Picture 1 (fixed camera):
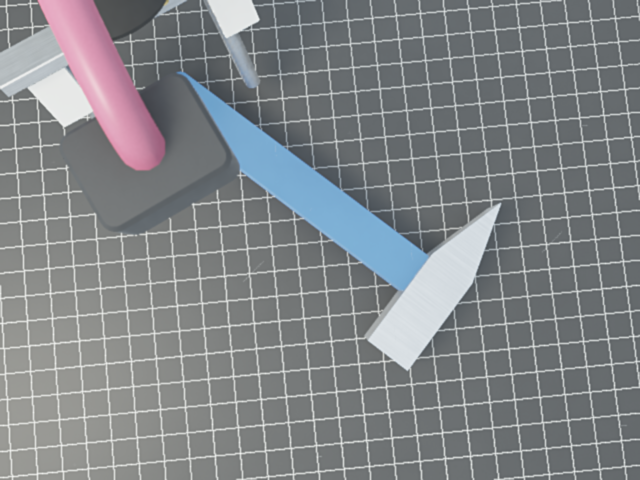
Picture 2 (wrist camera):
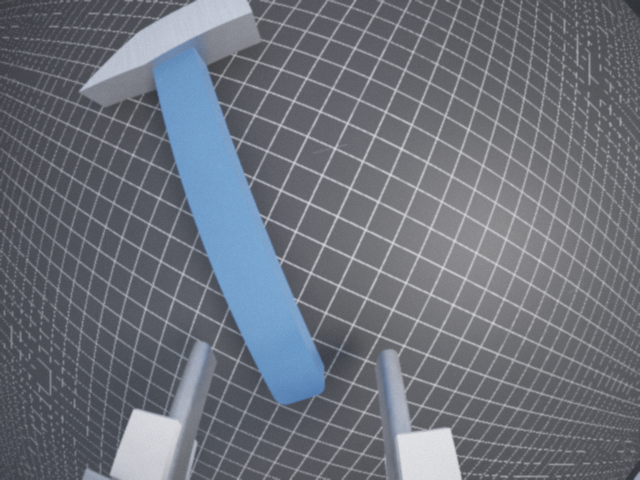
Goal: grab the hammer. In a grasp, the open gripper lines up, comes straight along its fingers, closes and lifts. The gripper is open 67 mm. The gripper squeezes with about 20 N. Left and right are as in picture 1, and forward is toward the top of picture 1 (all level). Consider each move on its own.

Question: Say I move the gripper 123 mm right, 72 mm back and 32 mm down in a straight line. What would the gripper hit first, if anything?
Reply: The table

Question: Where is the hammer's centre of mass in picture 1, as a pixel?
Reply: [414, 281]

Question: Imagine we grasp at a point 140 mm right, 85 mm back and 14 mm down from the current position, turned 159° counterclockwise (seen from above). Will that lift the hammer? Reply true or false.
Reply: false

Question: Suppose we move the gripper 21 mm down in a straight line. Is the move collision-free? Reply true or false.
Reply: false

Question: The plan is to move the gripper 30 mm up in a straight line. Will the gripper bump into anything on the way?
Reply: No.

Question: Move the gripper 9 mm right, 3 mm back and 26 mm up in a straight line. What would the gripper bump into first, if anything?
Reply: Nothing
